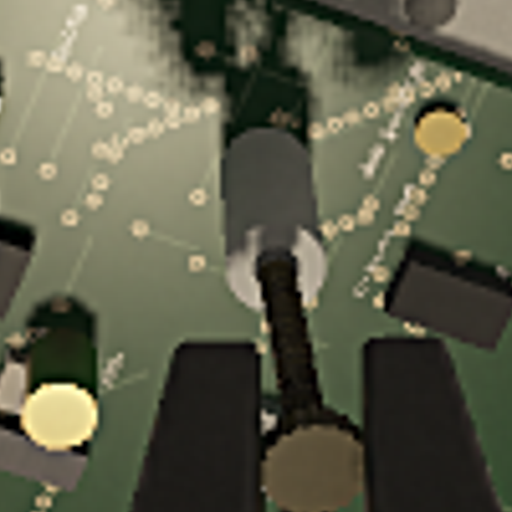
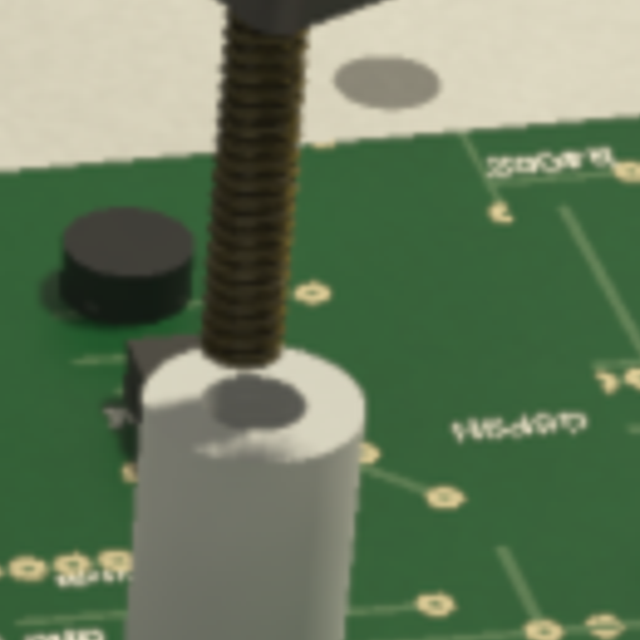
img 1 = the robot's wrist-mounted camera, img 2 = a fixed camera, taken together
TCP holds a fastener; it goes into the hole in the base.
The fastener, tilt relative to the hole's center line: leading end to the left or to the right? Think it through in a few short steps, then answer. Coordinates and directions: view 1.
Leading end at (277, 275)
20 mm back along its center line: (309, 442)
If it were straight, that would be at (295, 433)
The difference has a component of 13.3 px to the right
At about 15.01 px/mm, that's 13.3 / 15.01 = 0.9 mm
Its back end leans asin(0.9 / 20) = 3° that way, so its leading end points to the left
Answer: Left
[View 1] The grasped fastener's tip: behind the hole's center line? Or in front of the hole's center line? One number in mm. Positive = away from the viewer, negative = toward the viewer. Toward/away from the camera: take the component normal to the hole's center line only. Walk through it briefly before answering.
View 1: leading end at (277, 275), hole at (276, 268)
View 2: leading end at (240, 352), hole at (254, 402)
Let g be the gap along the axis, d the offset away from view 1's camera, and s the offset to the right in view 1
s ≈ 0.0 mm
In view 1 it looks 0.5 mm out along the axis: 0.51 g + 0.86 d = 0.5
In view 2 it looks 1.7 mm out along the axis: 0.83 g + 0.4 d + 0.38 s = 1.7
Solving: g = 2.5 mm, d = -0.9 mm
Answer: -0.9
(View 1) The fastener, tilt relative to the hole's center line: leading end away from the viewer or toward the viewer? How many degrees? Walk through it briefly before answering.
Leading end at (277, 275)
20 mm back along its center line: (309, 442)
If it were straight, that would be at (295, 433)
The difference has a component of 10.7 px away from the viewer
At about 13.0 px/mm, that's 10.7 / 13.0 = 0.8 mm
Its back end leans asin(0.8 / 20) = 2° that way, so its leading end points toward the viewer
Answer: 2 deg toward
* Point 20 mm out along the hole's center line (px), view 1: (294, 422)
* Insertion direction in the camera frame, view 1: [-0.05, -0.28, 0.96]
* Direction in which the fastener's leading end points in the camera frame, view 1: [-0.10, -0.31, 0.95]
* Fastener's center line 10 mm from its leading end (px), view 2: (260, 101)
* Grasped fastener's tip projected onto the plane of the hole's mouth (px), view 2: (235, 411)
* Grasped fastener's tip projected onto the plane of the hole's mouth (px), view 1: (275, 258)
